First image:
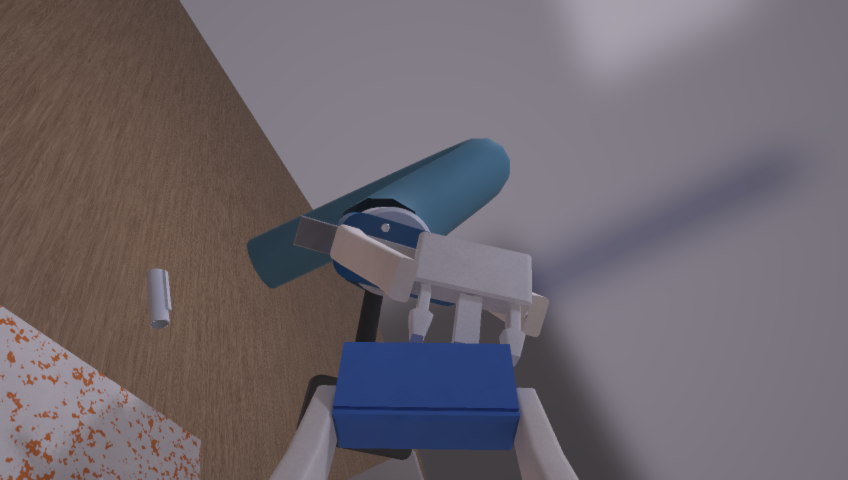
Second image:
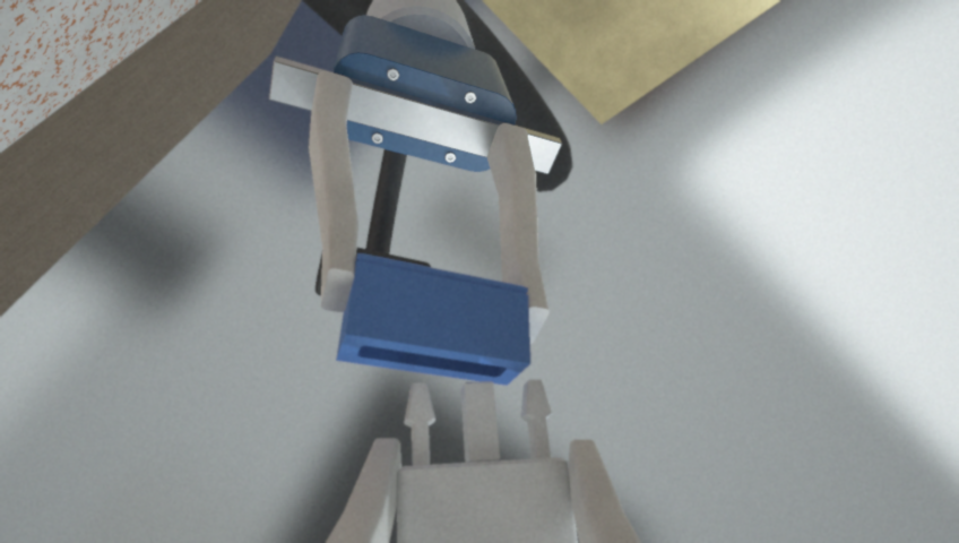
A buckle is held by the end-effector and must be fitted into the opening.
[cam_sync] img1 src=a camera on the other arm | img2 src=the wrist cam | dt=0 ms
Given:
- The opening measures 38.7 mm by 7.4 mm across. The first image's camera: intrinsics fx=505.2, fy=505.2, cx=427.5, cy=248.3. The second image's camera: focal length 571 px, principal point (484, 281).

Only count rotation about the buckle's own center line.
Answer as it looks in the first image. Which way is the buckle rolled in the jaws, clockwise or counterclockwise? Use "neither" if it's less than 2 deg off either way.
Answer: Counterclockwise
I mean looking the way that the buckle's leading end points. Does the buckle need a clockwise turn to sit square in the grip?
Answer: No
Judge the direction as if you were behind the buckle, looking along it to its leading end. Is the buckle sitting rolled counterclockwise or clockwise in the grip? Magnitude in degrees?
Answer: 11 deg clockwise
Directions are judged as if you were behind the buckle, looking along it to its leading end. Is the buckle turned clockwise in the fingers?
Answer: Yes
